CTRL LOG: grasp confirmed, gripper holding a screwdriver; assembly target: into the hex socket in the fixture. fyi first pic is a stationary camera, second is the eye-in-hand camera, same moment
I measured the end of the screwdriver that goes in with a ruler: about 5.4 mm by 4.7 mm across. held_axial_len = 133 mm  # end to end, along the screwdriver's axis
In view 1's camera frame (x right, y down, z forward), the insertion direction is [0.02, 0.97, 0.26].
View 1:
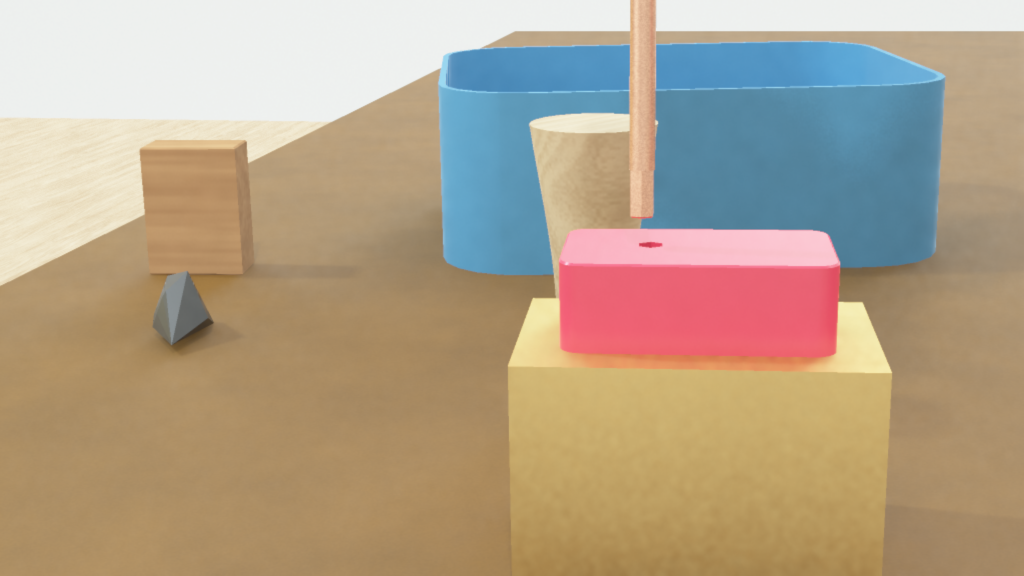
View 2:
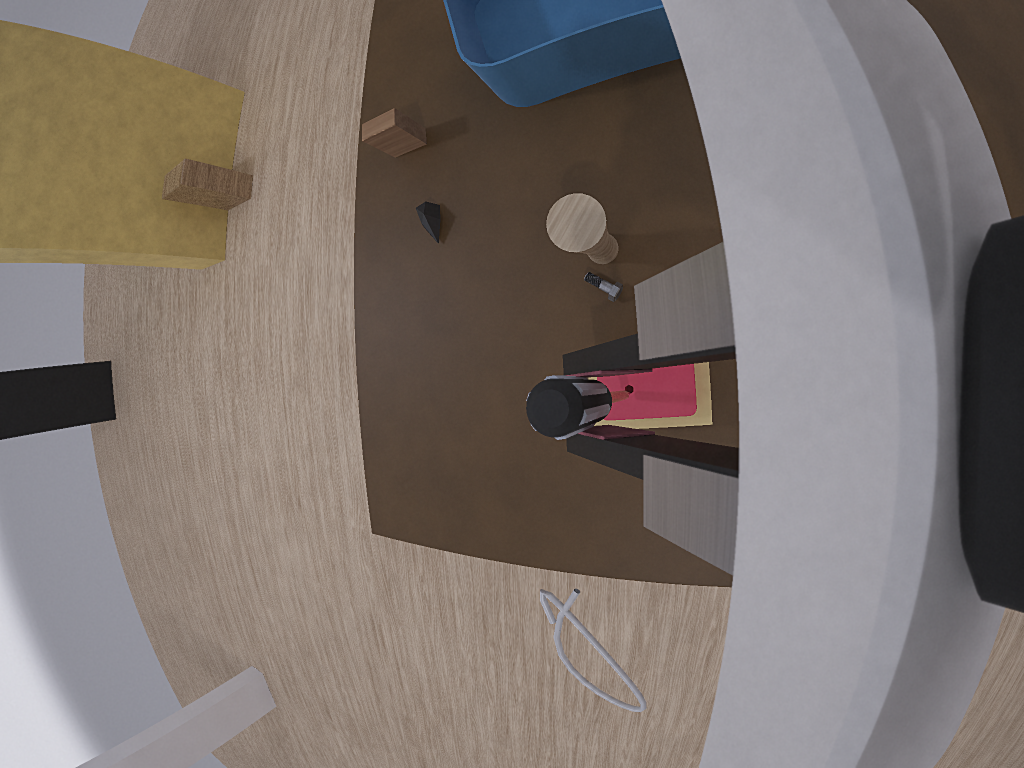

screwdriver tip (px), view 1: (641,217)
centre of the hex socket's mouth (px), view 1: (650,244)
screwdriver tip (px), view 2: (624,394)
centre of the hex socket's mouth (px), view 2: (629,389)
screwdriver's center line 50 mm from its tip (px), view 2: (608,398)
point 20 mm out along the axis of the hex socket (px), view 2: (624,393)
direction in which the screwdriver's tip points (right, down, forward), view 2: [0.40, 0.00, 0.92]
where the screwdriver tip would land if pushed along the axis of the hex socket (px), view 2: (626,393)
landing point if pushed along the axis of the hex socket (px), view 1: (641,247)
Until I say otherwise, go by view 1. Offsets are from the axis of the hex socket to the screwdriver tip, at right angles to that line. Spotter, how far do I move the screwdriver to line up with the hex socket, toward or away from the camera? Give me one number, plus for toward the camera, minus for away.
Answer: -2.2 mm
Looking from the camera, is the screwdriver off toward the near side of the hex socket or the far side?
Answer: Near side
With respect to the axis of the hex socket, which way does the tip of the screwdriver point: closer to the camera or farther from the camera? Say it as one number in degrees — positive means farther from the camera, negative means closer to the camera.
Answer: -6
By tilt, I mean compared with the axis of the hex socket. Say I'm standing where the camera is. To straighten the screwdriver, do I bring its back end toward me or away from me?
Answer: Toward
